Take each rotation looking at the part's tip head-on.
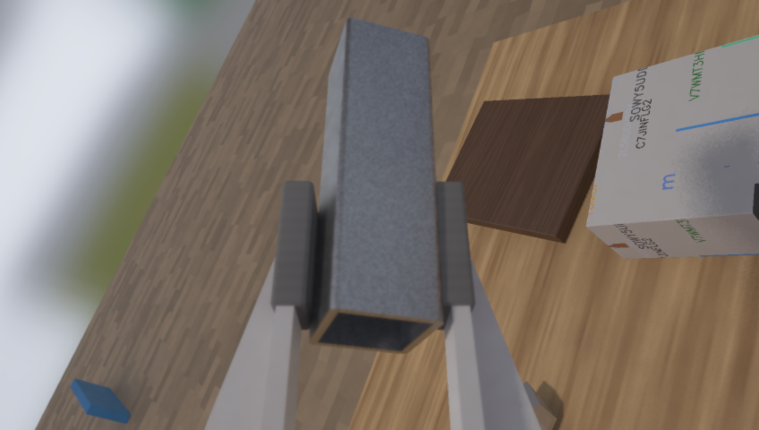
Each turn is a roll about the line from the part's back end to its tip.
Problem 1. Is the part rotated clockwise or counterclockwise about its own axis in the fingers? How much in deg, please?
Counterclockwise, 17°
